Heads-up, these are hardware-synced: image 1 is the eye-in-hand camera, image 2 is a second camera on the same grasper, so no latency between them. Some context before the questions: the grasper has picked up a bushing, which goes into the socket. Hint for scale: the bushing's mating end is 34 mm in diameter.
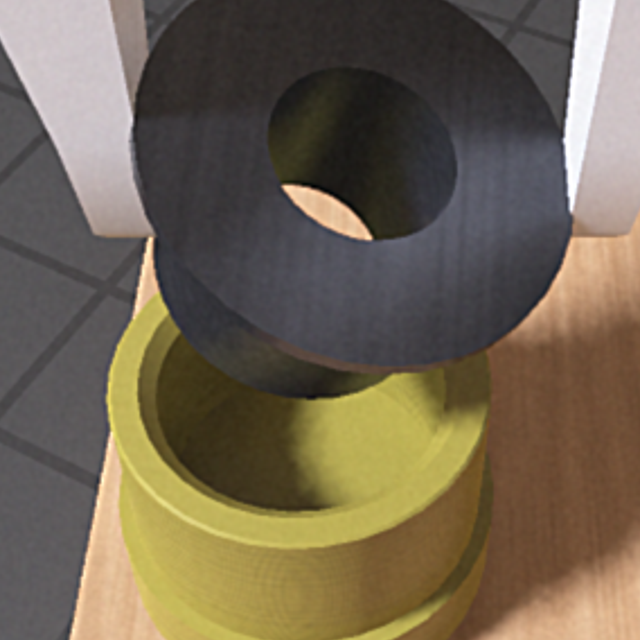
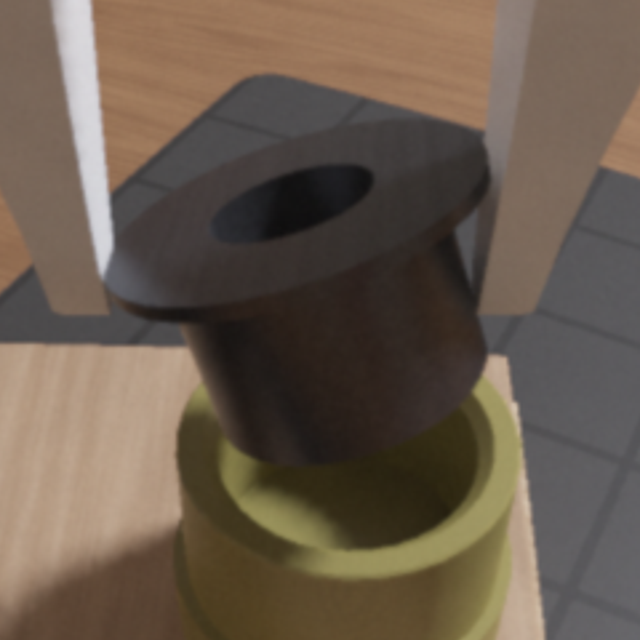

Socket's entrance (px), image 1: (300, 376)
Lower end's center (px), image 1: (298, 261)
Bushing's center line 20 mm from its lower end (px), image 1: (350, 174)
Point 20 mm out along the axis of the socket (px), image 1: (293, 266)
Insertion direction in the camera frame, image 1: [0.00, 0.64, 0.77]
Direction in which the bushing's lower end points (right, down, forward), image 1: [-0.30, 0.41, 0.86]
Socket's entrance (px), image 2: (349, 437)
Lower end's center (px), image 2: (352, 380)
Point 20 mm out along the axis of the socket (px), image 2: (354, 325)
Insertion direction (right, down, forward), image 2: [0.00, 0.72, 0.69]
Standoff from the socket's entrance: 15 mm
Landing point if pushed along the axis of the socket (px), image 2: (348, 464)
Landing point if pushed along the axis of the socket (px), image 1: (303, 344)

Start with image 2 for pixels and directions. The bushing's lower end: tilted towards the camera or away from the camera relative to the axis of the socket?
Towards

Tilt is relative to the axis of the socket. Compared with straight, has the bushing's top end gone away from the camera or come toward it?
Away

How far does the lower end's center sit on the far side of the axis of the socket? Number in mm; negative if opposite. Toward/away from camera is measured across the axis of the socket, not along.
-5

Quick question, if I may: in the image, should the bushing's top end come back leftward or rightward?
It should come back 19° rightward.

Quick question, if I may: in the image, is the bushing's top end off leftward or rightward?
It is off 19° leftward.

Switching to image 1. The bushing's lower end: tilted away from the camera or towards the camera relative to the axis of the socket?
Away

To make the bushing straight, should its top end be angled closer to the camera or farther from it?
It should be angled farther from the camera.
